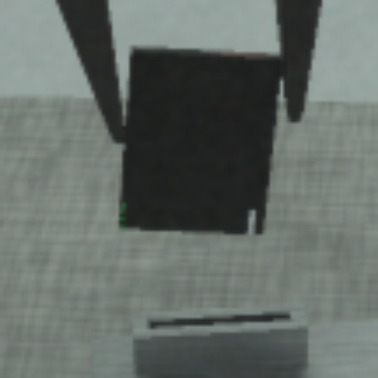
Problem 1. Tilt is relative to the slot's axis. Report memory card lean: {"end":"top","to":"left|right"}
{"end":"top","to":"right"}

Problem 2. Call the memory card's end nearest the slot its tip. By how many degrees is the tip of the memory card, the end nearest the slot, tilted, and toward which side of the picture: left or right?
6.3° to the left

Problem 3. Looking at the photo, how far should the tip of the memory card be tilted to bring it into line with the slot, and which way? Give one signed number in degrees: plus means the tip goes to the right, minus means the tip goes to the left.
6.3°

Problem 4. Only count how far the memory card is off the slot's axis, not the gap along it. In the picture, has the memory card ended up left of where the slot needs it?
Yes

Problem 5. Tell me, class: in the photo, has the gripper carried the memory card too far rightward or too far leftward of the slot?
It has carried it too far leftward.
